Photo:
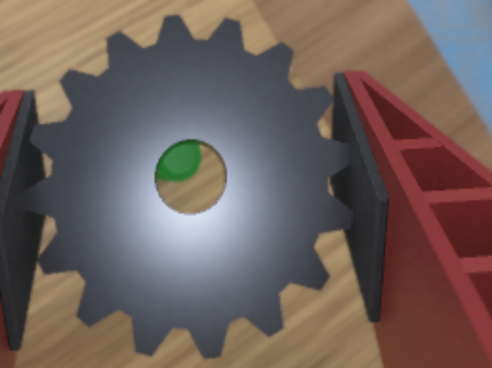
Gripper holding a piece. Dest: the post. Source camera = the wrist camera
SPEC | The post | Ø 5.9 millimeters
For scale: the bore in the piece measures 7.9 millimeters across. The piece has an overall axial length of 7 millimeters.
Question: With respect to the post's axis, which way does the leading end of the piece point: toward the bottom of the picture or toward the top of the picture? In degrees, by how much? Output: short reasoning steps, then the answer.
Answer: Leading end at [190, 178]
10 mm back along its center line: [190, 175]
If it were straight, that would be at [206, 179]
The difference has a component of 3.9 px toward the top of the picture
At about 9.92 px/mm, that's 3.9 / 9.92 = 0.4 mm
Its rear end leans asin(0.4 / 10) = 2° that way, so its leading end points toward the bottom of the picture
Answer: 2° down

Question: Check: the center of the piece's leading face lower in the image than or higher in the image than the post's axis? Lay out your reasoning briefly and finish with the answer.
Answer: Leading end at [190, 178], post at [179, 157]
Gap along the axis ≈ 4.5 mm
Pushed straight on, it lands at [184, 177]
Its miss has a component of 20.8 px toward the bottom of the picture
Scale that way ≈ 8.51 px/mm
Offset = 20.8 / 8.51 = 2.4 mm
Answer: lower

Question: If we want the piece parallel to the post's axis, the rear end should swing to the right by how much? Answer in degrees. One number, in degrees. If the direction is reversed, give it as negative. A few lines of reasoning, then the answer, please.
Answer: Leading end at [190, 178]
10 mm back along its center line: [190, 175]
If it were straight, that would be at [206, 179]
The difference has a component of 15.4 px to the left
At about 9.39 px/mm, that's 15.4 / 9.39 = 1.6 mm
Its rear end leans asin(1.6 / 10) = 9° that way, so its leading end points to the right
Answer: +9
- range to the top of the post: 10.4 cm
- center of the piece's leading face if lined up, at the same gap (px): [185, 156]
